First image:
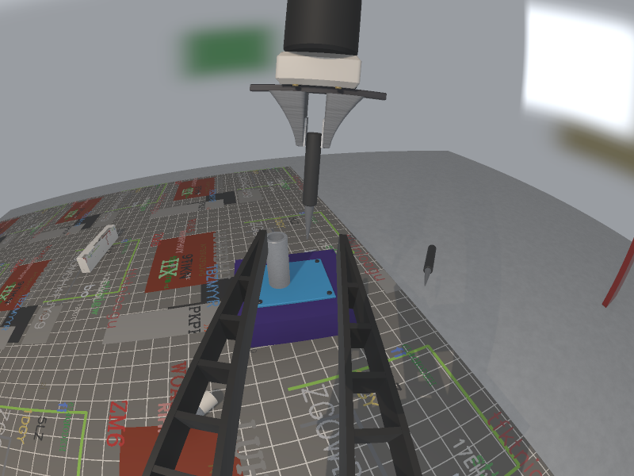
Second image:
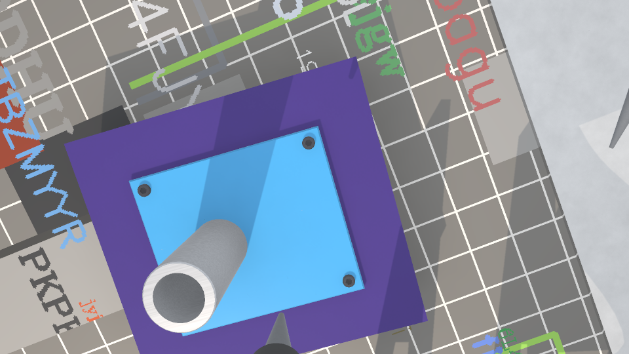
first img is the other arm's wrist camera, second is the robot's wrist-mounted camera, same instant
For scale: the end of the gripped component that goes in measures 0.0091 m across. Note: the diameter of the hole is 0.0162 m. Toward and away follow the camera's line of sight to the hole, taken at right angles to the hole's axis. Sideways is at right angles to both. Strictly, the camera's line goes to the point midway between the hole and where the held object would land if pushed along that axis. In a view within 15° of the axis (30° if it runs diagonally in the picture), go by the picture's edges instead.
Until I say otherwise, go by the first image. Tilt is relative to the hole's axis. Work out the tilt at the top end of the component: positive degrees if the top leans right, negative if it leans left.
+5°
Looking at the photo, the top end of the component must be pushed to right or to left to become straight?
left
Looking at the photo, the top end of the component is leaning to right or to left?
right
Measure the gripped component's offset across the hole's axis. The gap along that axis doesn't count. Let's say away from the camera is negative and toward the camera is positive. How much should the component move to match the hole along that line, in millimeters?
-9.8 mm
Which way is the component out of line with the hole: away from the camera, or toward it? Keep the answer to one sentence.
It is out of line toward the camera.
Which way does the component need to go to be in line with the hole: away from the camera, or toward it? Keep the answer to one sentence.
It needs to go away from the camera.
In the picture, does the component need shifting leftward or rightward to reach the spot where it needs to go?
It needs shifting leftward.
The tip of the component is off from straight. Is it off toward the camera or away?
toward
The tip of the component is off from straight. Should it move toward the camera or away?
away
